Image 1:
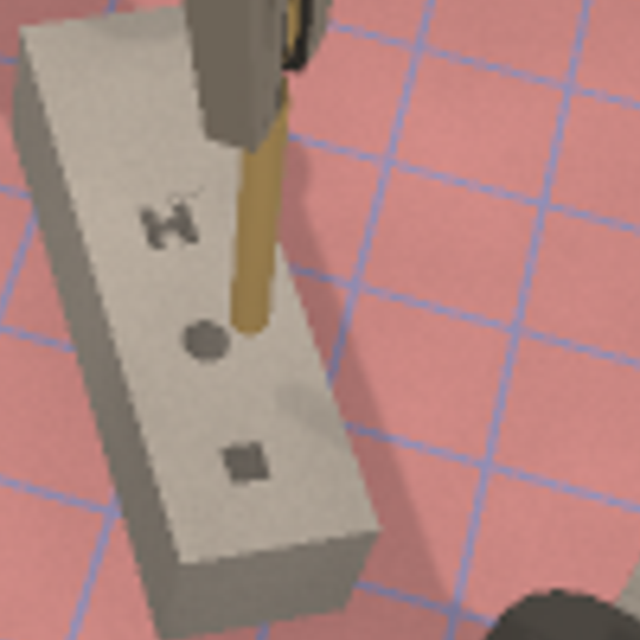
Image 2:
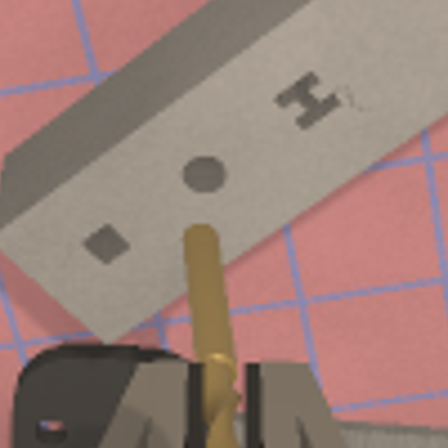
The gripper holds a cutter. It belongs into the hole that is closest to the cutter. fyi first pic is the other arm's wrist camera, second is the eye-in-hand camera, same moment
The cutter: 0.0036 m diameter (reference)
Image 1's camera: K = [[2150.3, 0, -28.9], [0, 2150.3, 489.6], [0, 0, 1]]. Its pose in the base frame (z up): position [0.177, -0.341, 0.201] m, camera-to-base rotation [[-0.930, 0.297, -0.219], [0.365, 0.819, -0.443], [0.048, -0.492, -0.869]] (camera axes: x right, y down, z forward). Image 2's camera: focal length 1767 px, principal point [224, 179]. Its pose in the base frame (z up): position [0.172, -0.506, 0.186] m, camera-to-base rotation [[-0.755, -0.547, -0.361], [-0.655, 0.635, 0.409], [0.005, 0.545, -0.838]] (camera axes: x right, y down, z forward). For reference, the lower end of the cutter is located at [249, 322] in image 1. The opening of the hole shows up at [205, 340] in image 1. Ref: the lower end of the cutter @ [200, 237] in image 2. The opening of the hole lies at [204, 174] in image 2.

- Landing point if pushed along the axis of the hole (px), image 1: [238, 359]
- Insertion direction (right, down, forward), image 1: [-0.05, 0.49, 0.87]
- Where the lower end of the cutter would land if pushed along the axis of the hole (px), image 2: [200, 203]
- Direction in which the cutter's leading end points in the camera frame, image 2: [-0.07, -0.42, 0.90]
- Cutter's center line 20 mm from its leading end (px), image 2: [213, 339]
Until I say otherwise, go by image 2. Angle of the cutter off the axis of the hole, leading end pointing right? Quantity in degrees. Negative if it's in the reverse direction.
-4
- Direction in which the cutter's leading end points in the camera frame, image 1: [0.05, 0.59, 0.80]
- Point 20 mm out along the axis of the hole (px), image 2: [203, 294]
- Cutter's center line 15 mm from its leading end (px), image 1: [258, 205]
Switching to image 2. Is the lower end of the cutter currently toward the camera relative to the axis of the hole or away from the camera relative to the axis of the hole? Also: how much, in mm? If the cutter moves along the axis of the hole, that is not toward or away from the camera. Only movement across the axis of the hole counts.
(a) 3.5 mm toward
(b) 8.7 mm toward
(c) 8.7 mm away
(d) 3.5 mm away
d
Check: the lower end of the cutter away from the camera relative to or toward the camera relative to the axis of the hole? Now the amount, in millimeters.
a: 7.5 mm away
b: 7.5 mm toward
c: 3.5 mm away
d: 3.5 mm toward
c
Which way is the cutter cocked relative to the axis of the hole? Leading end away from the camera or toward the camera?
Away
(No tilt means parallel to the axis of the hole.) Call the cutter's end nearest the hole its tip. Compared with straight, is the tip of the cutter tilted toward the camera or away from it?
The tip is tilted 8° away from the camera.
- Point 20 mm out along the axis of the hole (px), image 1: [239, 209]
